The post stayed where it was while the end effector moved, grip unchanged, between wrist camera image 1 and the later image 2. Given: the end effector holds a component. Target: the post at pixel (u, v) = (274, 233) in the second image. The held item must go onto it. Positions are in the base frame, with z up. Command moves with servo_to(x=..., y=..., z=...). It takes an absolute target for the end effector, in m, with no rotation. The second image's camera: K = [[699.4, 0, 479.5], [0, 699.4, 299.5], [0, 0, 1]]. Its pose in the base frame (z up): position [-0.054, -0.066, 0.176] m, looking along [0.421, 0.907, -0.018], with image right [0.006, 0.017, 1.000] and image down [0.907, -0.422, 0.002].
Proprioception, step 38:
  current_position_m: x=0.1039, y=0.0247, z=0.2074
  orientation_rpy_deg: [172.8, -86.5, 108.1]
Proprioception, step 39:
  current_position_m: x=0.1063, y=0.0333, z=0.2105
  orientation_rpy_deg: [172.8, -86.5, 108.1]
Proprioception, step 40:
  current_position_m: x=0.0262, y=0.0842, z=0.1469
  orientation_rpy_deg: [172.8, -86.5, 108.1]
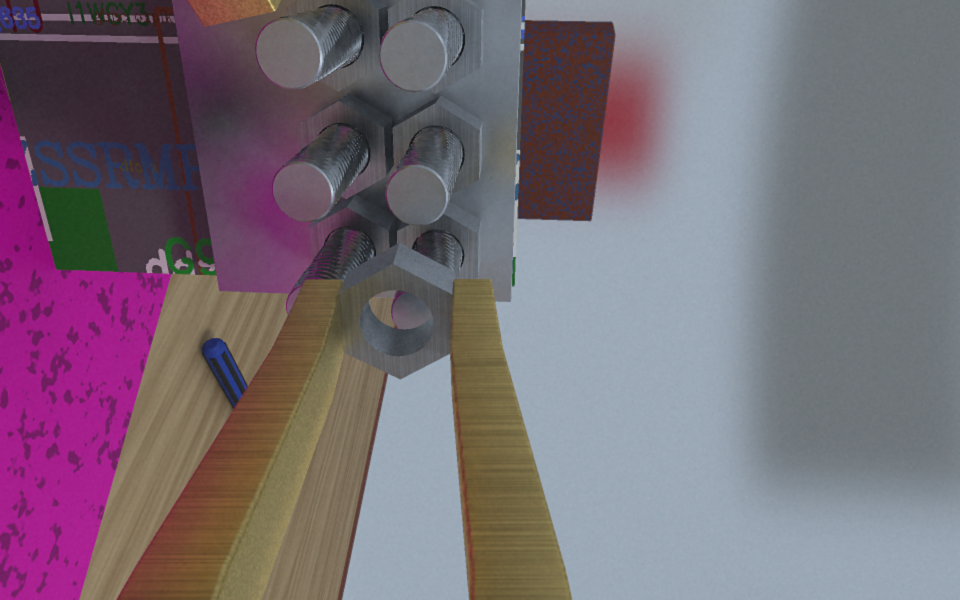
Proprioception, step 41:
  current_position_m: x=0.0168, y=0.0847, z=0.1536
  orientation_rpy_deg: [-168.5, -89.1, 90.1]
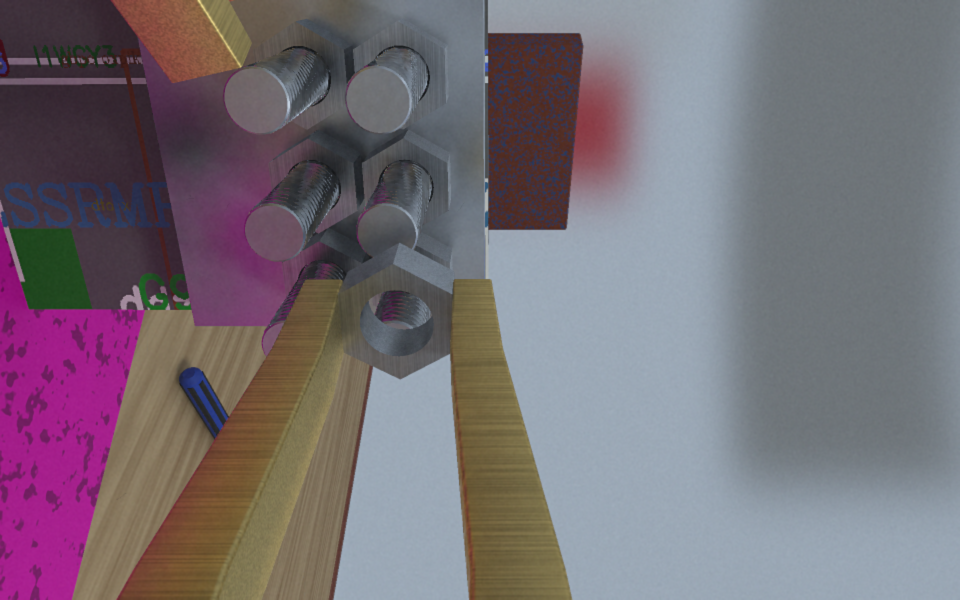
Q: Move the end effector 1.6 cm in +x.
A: servo_to(x=0.0328, y=0.0847, z=0.1536)
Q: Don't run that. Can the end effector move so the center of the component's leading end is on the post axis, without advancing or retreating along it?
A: servo_to(x=0.0030, y=0.0847, z=0.1212)
